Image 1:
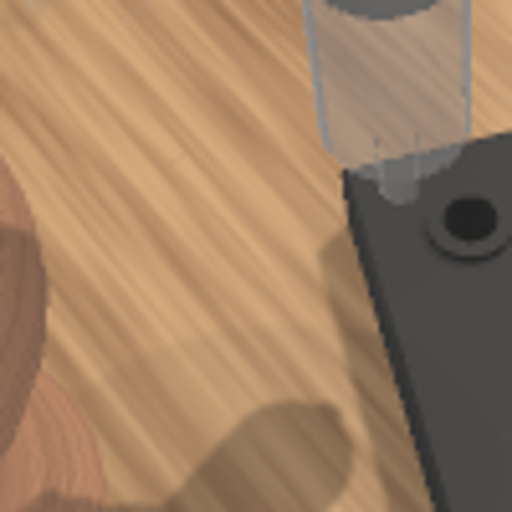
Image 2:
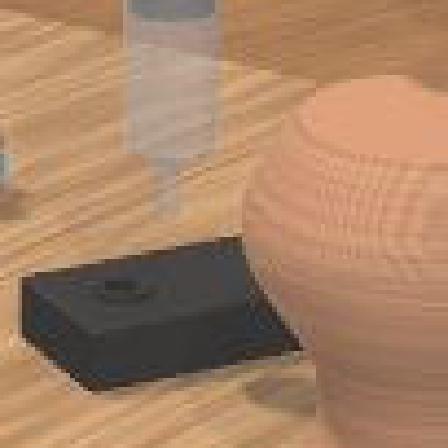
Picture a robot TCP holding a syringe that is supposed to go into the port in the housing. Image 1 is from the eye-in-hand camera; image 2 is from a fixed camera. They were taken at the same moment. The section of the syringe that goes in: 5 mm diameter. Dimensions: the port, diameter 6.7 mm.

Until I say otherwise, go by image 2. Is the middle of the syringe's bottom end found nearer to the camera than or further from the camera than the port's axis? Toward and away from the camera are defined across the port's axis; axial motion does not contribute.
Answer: nearer
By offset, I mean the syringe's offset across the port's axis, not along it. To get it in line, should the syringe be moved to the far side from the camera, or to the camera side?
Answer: To the far side from the camera, 6 mm.
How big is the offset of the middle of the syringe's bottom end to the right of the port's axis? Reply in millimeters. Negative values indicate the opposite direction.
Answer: 8
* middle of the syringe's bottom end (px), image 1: (400, 189)
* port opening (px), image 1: (470, 218)
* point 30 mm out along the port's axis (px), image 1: (469, 64)
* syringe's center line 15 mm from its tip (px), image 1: (394, 108)
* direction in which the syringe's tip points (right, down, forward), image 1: [0.04, 0.47, 0.88]
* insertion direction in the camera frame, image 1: [0.04, 0.47, 0.88]
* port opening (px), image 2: (122, 285)
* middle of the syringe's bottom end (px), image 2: (168, 214)
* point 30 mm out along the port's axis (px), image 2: (123, 128)
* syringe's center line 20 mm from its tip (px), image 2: (170, 107)
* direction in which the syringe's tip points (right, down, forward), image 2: [0.05, 0.90, 0.43]
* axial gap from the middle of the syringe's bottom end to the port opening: 16 mm
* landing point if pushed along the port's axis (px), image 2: (167, 298)
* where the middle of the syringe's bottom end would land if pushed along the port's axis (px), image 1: (405, 265)
